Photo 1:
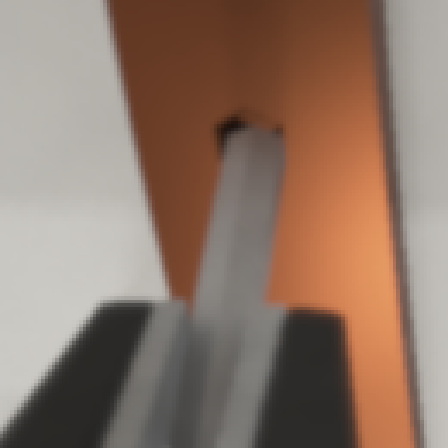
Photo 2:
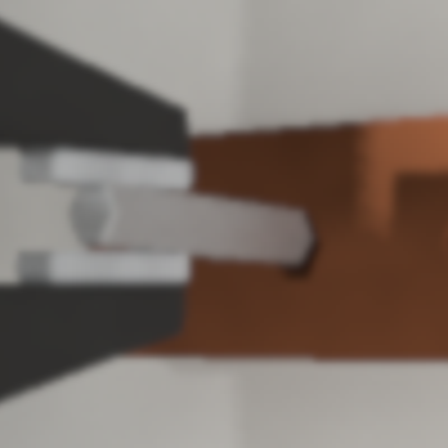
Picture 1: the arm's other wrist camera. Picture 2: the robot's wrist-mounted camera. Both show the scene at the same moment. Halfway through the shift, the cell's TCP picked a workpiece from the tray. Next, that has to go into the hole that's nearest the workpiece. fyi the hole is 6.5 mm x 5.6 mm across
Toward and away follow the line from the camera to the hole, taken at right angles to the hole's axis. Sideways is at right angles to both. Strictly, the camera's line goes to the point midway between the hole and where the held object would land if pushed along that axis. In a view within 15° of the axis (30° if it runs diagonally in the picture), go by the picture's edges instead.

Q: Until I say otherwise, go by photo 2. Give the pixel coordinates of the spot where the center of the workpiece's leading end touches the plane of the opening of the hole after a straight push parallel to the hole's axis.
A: (294, 237)
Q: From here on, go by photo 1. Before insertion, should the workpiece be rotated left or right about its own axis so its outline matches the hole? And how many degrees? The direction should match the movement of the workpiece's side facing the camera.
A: Left, 1°
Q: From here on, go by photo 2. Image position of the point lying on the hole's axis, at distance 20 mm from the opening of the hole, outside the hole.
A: (158, 243)
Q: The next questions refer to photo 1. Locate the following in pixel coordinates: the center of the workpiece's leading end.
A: (258, 145)
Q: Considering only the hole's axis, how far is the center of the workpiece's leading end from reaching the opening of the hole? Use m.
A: 0.001 m
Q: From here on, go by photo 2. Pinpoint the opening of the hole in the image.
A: (295, 246)
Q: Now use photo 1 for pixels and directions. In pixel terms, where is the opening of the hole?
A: (250, 142)
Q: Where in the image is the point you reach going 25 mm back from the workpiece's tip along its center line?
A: (218, 378)
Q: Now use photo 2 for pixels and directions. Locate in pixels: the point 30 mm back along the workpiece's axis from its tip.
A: (119, 216)
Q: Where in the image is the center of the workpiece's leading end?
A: (291, 237)
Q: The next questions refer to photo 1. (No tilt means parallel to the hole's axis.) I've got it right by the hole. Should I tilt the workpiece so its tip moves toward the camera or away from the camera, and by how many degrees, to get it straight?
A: Tip away from the camera, 9°
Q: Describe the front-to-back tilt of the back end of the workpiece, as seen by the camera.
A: Leaning away from the camera
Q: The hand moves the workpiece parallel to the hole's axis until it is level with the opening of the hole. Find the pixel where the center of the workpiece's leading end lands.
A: (259, 141)
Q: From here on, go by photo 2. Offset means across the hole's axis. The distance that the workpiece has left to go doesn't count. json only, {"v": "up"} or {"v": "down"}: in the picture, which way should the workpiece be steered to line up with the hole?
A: {"v": "down"}
